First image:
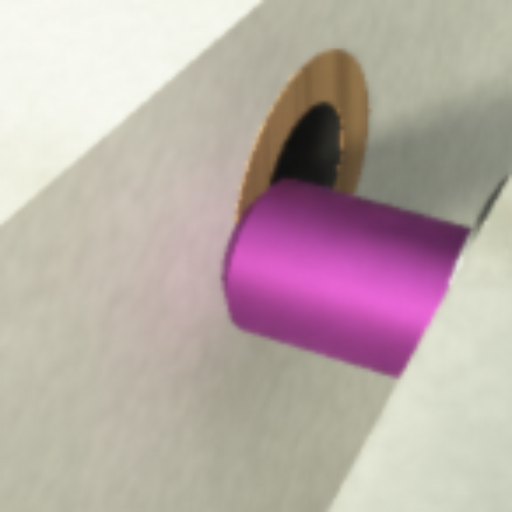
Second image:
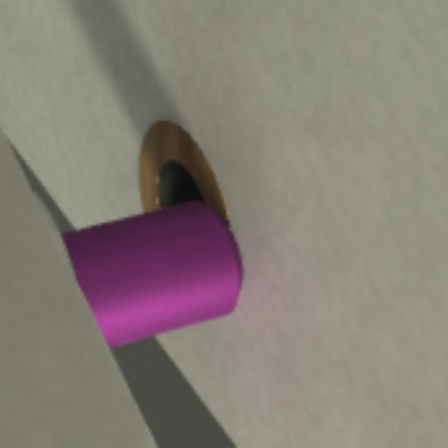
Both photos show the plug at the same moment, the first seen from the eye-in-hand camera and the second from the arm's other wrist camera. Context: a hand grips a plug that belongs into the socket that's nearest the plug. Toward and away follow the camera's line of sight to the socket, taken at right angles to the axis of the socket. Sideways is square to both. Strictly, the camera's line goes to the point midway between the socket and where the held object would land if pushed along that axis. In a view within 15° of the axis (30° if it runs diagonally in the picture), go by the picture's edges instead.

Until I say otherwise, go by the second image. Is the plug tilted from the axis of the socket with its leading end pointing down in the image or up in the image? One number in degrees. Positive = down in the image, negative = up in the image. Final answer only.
0

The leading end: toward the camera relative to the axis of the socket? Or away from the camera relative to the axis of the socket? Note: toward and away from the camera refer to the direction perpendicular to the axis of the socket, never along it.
toward

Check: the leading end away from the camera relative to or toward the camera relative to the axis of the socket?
toward

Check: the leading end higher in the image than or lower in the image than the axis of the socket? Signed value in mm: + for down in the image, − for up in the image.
+2

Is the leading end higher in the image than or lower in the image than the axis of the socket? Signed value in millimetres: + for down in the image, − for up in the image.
+2
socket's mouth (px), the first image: (304, 176)
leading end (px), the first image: (250, 248)
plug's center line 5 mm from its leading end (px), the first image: (360, 280)
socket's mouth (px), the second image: (184, 215)
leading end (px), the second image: (222, 253)
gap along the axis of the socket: 0 mm
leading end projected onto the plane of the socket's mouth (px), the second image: (225, 253)
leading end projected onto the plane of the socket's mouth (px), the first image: (247, 247)

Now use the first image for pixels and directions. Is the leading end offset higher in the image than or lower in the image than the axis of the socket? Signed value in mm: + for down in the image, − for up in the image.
+3
